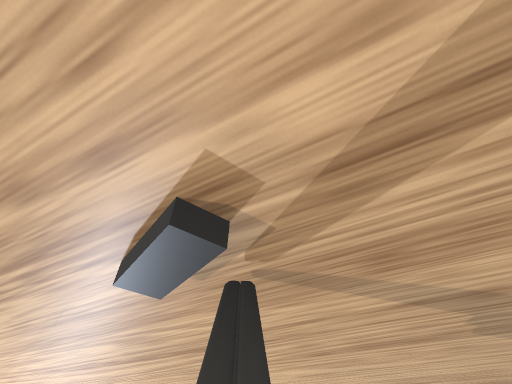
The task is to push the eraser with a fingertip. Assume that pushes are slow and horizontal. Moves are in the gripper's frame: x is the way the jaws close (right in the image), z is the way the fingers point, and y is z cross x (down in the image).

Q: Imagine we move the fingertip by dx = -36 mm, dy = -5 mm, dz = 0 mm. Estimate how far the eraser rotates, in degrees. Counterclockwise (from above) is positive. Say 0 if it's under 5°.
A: -25

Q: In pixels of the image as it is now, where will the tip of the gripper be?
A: (152, 278)

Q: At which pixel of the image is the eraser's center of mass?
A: (167, 255)

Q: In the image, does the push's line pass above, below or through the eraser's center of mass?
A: Below it
